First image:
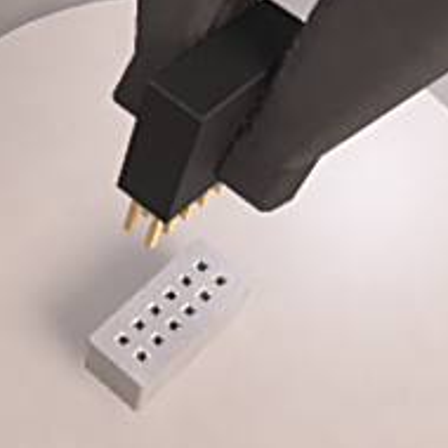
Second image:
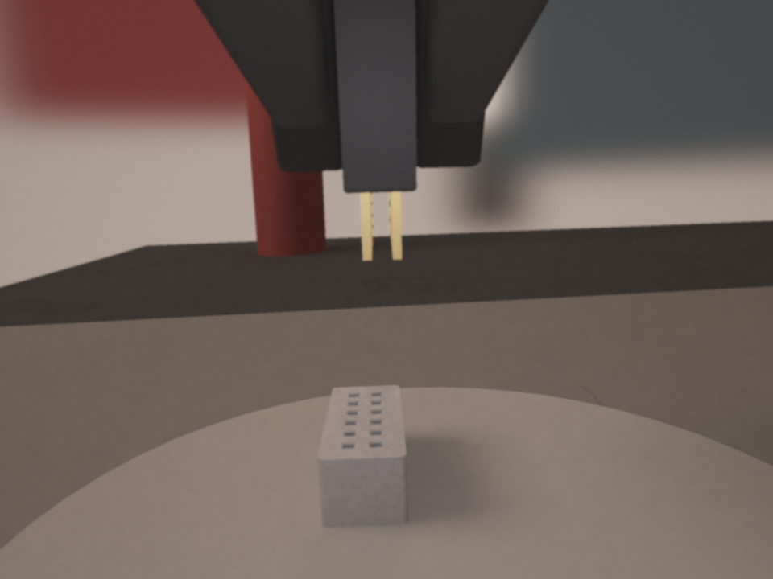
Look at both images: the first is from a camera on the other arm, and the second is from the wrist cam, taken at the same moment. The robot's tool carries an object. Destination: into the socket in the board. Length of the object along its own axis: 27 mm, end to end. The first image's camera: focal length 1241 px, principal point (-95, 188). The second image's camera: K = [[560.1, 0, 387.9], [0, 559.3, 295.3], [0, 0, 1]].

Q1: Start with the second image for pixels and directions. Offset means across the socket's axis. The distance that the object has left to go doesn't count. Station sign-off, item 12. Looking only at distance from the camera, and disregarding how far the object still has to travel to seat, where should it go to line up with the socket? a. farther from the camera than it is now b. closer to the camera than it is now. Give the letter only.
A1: a
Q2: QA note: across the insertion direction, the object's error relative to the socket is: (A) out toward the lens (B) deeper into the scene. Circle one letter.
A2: A
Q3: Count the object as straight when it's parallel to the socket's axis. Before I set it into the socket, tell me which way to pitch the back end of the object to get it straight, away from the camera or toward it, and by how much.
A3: Away from the camera by 8°
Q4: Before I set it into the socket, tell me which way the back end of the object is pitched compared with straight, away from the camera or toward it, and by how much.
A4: Toward the camera by 8°
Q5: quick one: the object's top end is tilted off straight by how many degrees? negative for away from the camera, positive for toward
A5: +8°
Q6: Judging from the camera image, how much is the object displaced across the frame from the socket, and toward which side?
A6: 3.4 mm toward the right
